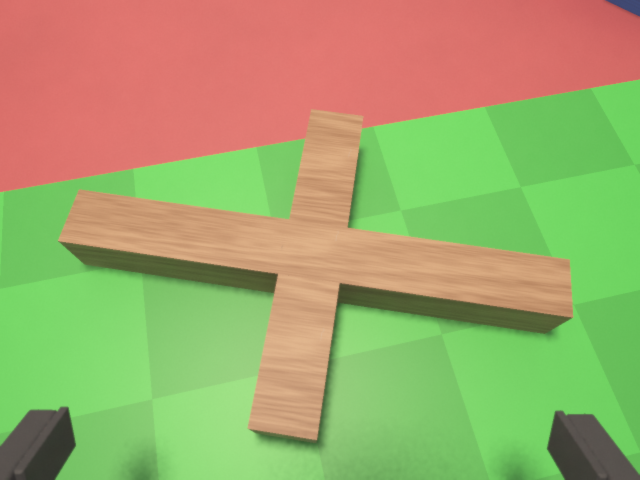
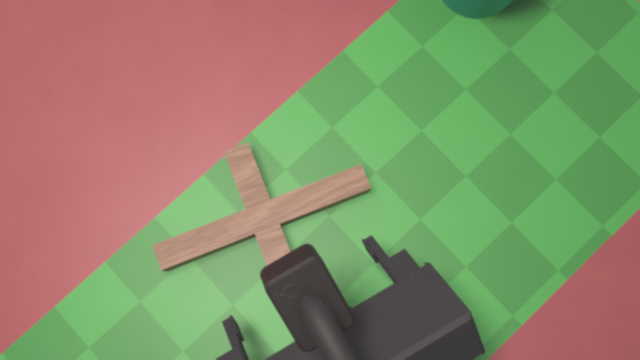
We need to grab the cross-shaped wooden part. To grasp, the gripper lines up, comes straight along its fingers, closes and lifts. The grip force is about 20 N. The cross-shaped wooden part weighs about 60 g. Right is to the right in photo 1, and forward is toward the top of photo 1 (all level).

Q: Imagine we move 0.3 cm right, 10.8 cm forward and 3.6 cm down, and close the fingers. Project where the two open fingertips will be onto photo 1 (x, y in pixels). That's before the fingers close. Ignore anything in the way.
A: (186, 114) and (457, 117)

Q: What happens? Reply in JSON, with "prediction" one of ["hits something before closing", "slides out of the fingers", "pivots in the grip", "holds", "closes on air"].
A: {"prediction": "holds"}
